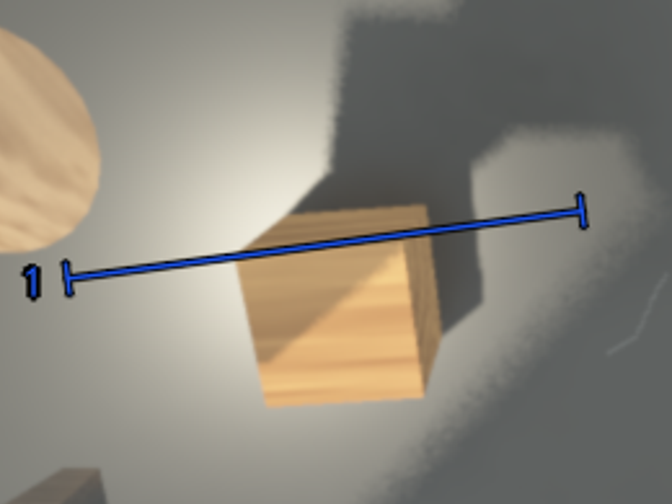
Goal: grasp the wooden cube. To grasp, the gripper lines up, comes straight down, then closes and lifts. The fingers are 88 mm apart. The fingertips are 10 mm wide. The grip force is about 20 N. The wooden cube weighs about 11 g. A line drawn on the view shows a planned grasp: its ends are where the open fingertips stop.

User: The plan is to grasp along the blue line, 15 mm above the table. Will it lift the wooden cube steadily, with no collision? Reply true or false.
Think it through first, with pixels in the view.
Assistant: Open fingertips: [67, 278] and [582, 211]
Way in: clear.
The fingers overlap it by 11 mm from their tips.
Width at the pads: 26 mm
Once gripped, the pads press on it head-on.
Weight: about 11 g
Center of mass: [350, 301], 11 mm horizontally from the middle of where it's gripped
The pads can hold that.
Answer: true
